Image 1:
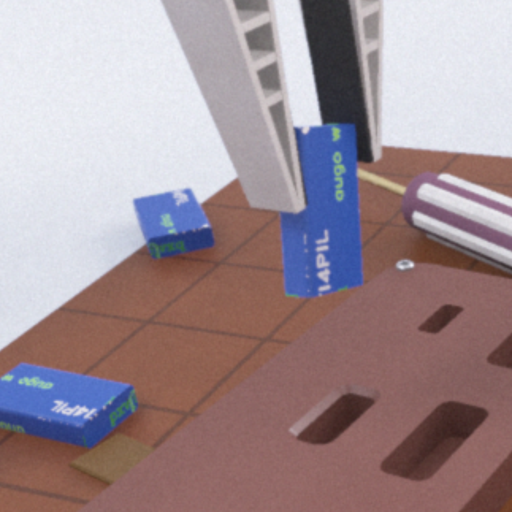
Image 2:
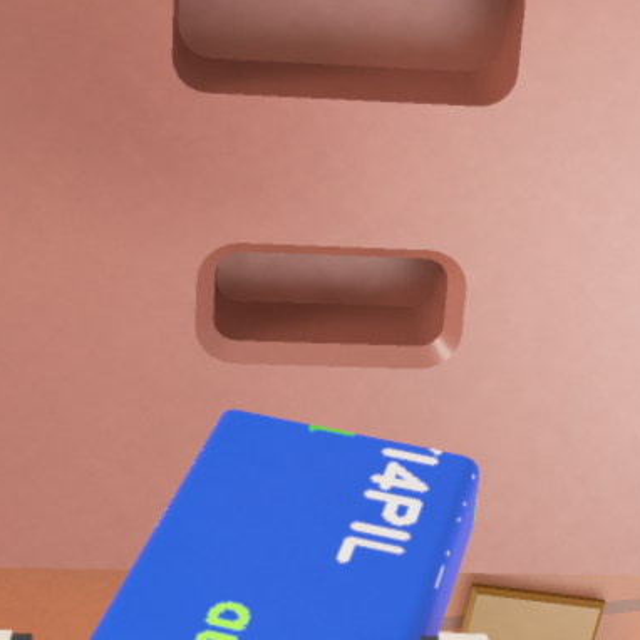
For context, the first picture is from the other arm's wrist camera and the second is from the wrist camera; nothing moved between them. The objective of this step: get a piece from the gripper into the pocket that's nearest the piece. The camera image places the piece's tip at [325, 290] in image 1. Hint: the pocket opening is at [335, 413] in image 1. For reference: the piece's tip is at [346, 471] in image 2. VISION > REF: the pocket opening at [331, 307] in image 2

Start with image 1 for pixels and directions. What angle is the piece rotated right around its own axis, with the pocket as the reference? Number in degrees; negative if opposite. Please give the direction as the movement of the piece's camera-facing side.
0

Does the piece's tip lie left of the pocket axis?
No

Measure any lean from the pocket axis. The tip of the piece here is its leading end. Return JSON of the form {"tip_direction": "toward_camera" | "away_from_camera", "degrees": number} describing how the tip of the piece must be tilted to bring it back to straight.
{"tip_direction": "away_from_camera", "degrees": 18}

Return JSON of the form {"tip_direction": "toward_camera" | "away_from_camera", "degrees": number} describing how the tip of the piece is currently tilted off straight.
{"tip_direction": "toward_camera", "degrees": 18}

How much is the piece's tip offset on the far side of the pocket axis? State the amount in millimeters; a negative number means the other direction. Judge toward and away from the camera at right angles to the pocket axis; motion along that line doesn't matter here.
-1.7

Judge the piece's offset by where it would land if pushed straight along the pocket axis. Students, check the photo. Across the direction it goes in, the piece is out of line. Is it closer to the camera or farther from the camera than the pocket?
Closer

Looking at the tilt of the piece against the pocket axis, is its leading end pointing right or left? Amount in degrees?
5° left
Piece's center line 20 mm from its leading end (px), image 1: [320, 204]
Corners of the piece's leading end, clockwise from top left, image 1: [282, 296], [338, 283], [365, 284], [310, 297]
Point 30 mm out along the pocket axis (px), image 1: [318, 308]
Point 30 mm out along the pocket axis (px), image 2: [341, 464]
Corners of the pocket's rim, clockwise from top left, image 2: [215, 258], [451, 266], [443, 354], [211, 348]
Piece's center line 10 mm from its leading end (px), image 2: [310, 552]
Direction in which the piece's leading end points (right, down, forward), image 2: [0.21, -0.44, 0.87]
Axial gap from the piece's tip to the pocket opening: 35.5 mm
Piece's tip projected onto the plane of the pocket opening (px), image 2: [333, 283]
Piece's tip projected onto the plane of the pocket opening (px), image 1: [344, 415]
